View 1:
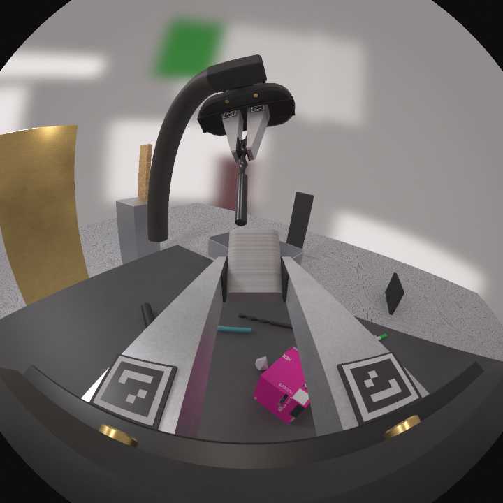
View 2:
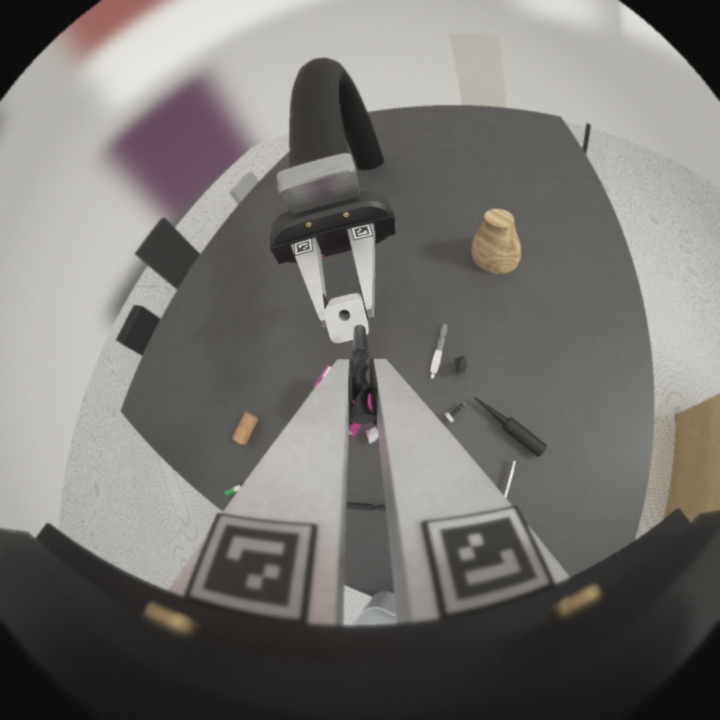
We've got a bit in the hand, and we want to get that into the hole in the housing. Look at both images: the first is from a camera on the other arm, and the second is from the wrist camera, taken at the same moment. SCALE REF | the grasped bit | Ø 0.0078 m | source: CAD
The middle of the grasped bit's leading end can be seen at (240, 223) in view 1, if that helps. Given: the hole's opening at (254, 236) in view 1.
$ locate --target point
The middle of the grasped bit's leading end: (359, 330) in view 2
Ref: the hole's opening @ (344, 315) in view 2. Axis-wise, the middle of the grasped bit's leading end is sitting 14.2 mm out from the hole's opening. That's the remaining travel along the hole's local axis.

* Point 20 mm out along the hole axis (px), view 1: (253, 208)
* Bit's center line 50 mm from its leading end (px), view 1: (242, 171)
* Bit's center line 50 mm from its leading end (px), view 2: (360, 360)
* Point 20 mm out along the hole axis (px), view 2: (342, 322)
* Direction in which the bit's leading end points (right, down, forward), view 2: [-0.01, -0.37, 0.93]
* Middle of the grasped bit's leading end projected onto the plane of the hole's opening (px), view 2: (359, 324)
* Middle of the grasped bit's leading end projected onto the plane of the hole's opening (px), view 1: (240, 243)

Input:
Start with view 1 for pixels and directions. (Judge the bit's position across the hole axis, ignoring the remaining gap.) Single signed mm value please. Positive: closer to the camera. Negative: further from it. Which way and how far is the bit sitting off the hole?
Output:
-9

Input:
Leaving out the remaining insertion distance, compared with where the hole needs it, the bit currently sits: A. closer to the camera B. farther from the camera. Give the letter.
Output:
B

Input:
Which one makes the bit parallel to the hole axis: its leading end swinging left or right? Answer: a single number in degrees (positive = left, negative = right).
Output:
0

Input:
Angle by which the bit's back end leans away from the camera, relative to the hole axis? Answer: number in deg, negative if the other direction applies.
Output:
0

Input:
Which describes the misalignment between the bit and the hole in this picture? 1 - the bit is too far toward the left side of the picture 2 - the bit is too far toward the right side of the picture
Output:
1

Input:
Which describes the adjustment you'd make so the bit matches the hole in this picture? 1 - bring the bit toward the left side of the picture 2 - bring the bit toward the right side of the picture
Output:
2
